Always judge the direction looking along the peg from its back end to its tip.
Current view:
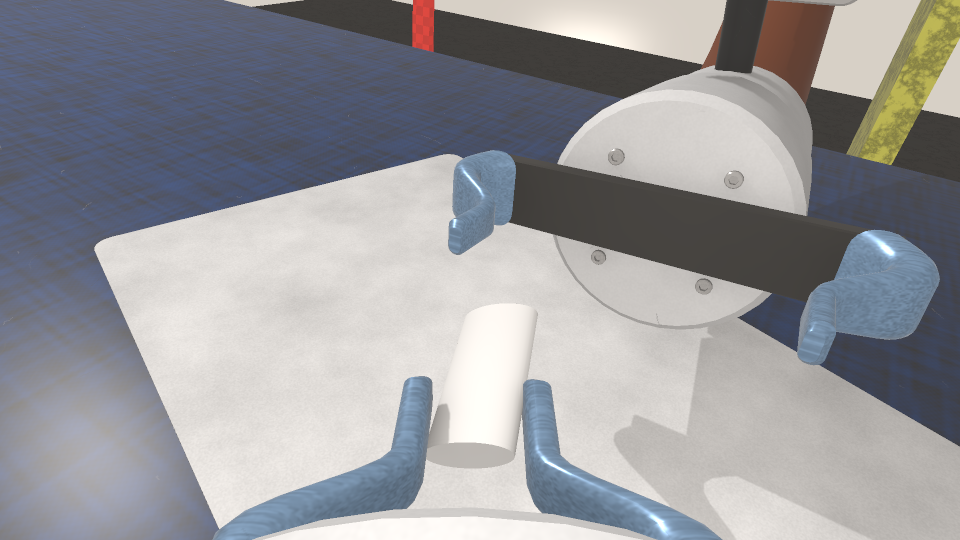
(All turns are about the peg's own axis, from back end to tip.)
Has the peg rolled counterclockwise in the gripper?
Yes

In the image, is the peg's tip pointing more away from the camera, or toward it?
Away

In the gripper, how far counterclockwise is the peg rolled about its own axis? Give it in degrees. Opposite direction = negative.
20
